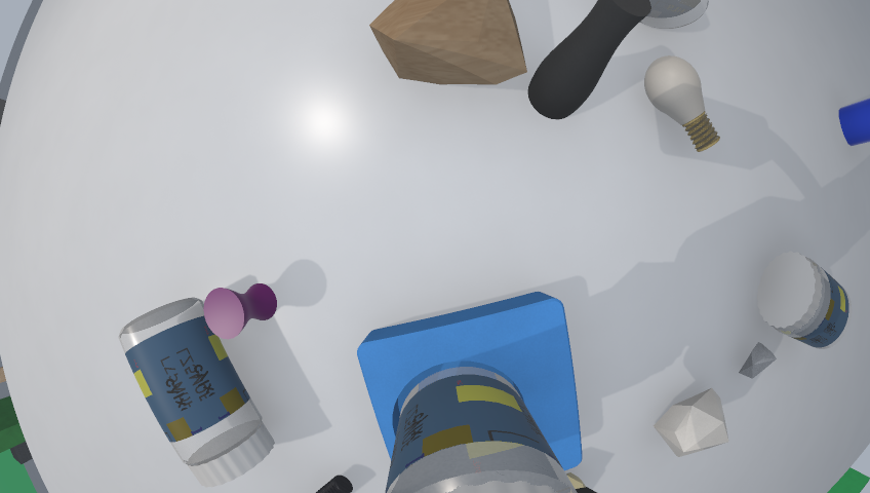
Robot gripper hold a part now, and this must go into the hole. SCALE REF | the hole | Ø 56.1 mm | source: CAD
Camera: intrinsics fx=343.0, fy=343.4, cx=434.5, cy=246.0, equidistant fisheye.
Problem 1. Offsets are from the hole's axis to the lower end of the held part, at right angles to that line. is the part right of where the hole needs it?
yes
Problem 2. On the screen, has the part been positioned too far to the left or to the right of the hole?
It has been positioned too far to the right.
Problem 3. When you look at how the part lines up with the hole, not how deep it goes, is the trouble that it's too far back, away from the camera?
No
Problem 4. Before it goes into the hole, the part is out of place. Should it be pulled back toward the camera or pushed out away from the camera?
Pushed out
